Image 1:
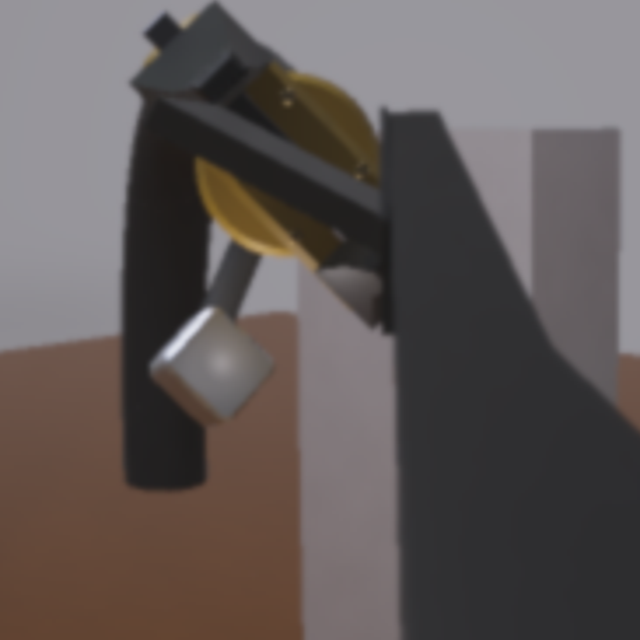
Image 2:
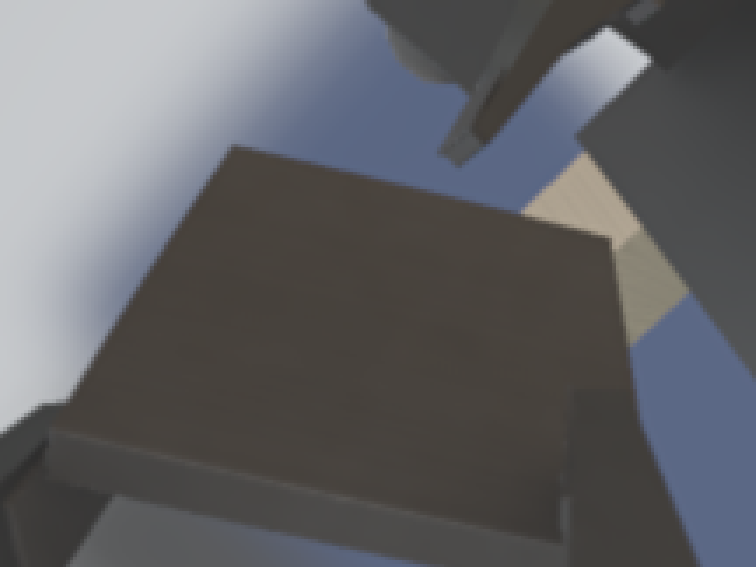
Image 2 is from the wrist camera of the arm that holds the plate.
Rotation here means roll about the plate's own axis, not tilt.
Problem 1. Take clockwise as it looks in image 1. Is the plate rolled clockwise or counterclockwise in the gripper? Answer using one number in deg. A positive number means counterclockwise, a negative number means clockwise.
18

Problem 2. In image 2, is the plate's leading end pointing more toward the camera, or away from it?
Away
